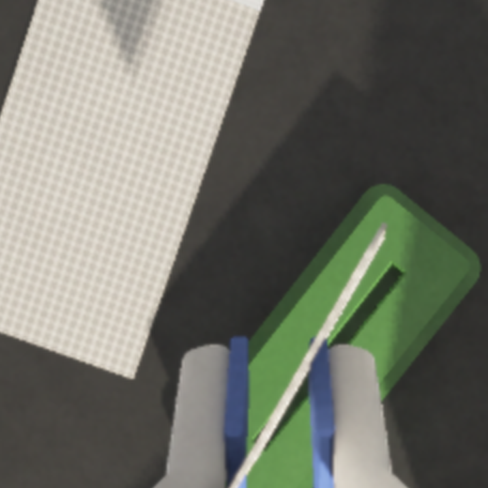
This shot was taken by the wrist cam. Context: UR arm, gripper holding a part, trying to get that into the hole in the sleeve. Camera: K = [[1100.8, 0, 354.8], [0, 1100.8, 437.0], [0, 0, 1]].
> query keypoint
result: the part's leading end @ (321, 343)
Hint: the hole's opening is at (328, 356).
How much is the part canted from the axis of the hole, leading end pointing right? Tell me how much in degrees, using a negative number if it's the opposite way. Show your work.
Leading end at (321, 343)
50 mm back along its center line: (281, 406)
If it were straight, that would be at (323, 355)
The difference has a component of 42.9 px left
At about 15.54 px/mm, that's 42.9 / 15.54 = 2.8 mm
Its back end leans asin(2.8 / 50) = 3° that way, so its leading end points right
So: +3

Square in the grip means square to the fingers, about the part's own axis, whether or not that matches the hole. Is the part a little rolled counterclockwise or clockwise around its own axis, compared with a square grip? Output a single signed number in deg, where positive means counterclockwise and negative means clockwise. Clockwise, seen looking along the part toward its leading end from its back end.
-30

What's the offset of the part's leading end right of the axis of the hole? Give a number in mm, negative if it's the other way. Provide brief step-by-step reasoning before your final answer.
Leading end at (321, 343), hole at (328, 356)
Gap along the axis ≈ 15.4 mm
Pushed straight in, it lands at (320, 341)
Its miss has a component of 7.7 px left
Scale that way ≈ 8.11 px/mm
Offset = 7.7 / 8.11 = 0.9 mm
So: -0.9

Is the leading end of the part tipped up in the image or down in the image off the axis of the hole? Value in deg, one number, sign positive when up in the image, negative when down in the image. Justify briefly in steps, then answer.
Leading end at (321, 343)
50 mm back along its center line: (281, 406)
If it were straight, that would be at (323, 355)
The difference has a component of 50.9 px down in the image
At about 15.53 px/mm, that's 50.9 / 15.53 = 3.3 mm
Its back end leans asin(3.3 / 50) = 4° that way, so its leading end points up in the image
So: +4

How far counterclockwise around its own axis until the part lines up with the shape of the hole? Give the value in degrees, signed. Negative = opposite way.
-8

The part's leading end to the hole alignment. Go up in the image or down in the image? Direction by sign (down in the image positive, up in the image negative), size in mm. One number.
+1.9
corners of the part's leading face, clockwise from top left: (377, 242), (380, 244), (266, 441), (263, 439)
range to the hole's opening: 13.6 cm
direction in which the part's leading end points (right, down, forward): [0.02, -0.17, 0.99]
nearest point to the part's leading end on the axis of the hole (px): (329, 360)
